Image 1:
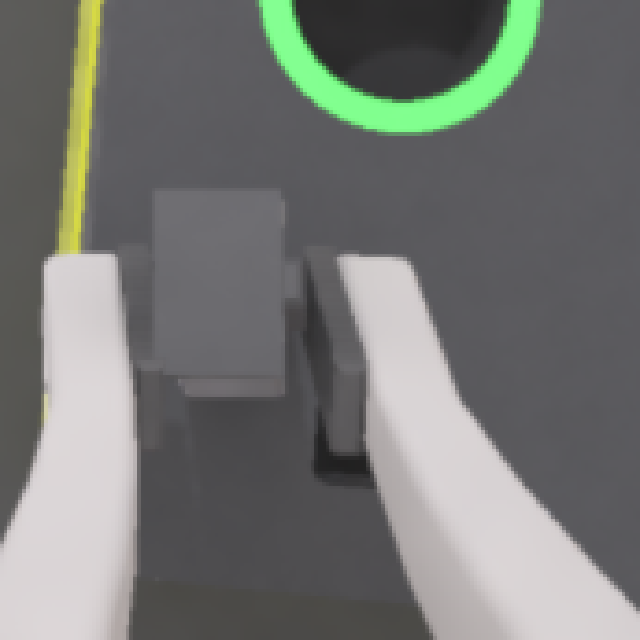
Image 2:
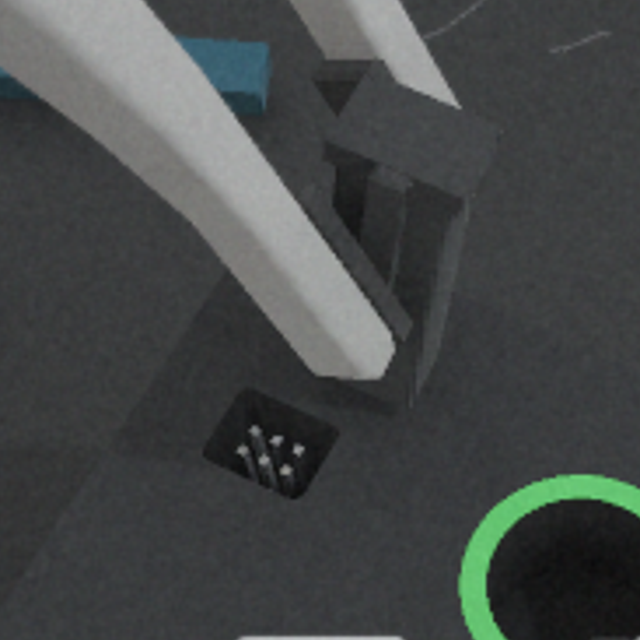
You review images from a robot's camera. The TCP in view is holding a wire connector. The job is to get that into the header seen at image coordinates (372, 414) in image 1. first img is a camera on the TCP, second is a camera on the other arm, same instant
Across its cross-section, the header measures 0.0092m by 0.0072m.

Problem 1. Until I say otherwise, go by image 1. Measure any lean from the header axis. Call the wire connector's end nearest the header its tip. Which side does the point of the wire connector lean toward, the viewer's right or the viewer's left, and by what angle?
The viewer's right, 7°

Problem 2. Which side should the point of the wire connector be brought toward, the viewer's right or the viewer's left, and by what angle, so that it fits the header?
The viewer's left, 7°

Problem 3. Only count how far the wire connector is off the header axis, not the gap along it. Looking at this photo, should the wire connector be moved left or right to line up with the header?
It should be moved right.

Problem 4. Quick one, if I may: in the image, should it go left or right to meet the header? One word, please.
right

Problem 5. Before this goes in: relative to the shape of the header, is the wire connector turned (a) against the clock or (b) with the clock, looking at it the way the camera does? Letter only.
a

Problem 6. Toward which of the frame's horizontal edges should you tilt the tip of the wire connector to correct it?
Toward the top edge

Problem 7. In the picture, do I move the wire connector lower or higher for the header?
Move it lower in the picture.

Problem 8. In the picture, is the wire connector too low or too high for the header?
It's too high in the picture.

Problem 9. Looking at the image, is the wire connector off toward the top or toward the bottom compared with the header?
It's off toward the top of the image.
